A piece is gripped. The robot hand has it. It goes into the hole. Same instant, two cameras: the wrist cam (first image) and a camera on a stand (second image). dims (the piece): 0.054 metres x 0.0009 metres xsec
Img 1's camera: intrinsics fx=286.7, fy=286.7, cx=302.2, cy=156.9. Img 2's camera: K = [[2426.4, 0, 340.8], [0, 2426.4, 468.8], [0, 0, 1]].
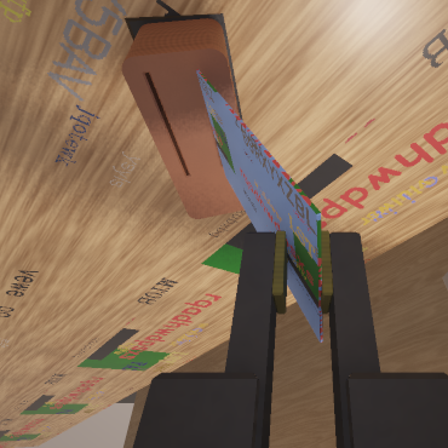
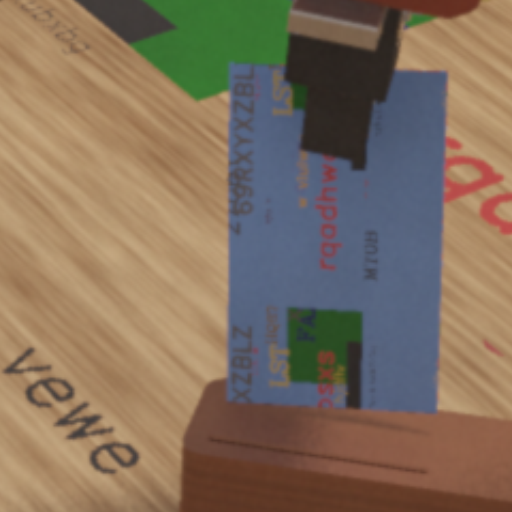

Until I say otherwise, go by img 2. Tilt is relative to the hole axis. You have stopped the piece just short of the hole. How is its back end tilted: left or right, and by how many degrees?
Left, 3.3°
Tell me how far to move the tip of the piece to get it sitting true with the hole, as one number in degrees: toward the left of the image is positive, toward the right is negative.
3.3°
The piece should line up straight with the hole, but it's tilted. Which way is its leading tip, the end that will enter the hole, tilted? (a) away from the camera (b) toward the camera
b
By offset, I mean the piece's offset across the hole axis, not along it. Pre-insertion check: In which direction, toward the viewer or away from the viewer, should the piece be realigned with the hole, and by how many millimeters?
Toward the viewer, 18.1 mm
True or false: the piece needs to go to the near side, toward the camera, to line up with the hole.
True
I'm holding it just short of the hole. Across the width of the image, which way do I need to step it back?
To the left.
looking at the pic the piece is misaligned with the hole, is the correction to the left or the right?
to the left
